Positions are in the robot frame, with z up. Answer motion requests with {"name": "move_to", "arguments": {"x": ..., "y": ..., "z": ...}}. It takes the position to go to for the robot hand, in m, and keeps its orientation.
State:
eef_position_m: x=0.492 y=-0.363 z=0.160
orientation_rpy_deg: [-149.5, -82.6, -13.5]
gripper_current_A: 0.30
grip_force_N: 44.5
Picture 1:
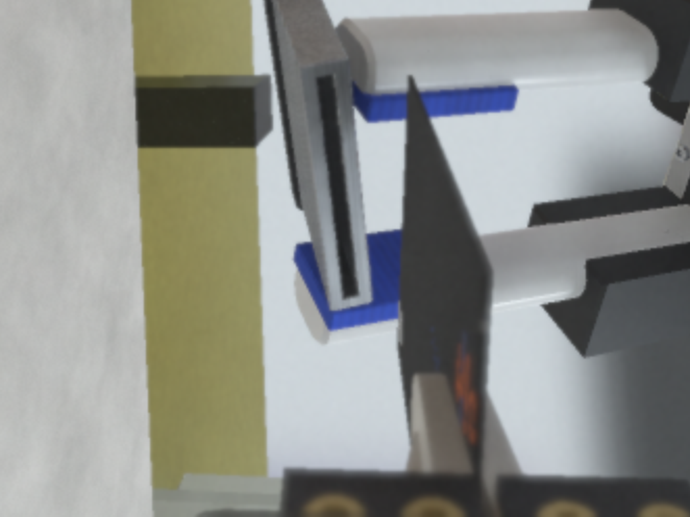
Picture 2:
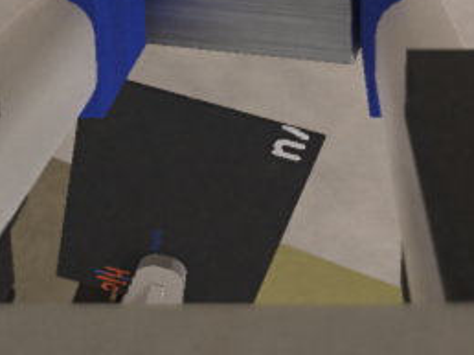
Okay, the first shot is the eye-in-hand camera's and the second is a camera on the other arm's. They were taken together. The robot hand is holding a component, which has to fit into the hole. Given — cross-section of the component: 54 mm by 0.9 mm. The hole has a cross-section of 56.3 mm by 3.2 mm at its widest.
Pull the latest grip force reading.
44.5 N

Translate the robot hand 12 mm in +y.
{"name": "move_to", "arguments": {"x": 0.492, "y": -0.351, "z": 0.160}}
